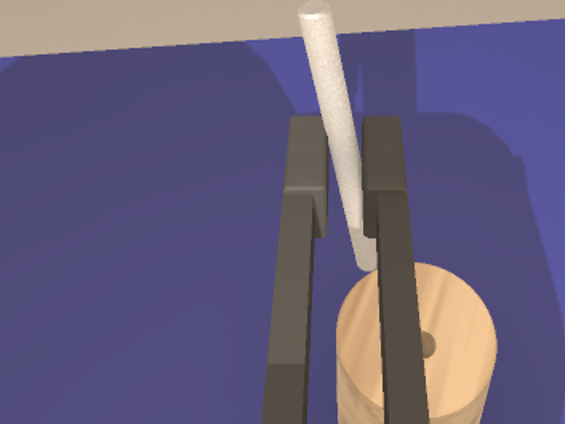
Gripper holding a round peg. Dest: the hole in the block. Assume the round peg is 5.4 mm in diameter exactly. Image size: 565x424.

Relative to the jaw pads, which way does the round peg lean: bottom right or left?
right
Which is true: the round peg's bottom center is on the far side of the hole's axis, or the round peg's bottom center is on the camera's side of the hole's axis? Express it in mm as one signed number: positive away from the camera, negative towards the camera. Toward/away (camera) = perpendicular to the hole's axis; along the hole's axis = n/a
12.6
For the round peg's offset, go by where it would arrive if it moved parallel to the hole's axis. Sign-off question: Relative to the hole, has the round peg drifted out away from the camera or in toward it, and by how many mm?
Out away from the camera, 12.6 mm
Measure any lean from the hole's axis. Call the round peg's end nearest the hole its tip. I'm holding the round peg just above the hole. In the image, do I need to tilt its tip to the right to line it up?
No
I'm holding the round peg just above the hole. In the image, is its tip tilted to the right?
Yes
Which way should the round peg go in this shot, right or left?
It should go right.
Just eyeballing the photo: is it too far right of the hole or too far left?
It's too far left.
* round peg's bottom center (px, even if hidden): (369, 262)
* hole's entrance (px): (421, 344)
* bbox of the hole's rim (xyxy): [407, 330, 436, 358]
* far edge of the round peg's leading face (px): (370, 253)
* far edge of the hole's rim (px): (422, 330)
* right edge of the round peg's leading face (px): (378, 262)
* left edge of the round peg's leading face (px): (359, 261)
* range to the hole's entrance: 15.5 cm
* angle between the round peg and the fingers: 91 deg
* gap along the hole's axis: 8.3 mm
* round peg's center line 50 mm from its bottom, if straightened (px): (375, 93)
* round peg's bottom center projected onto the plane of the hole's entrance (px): (368, 283)
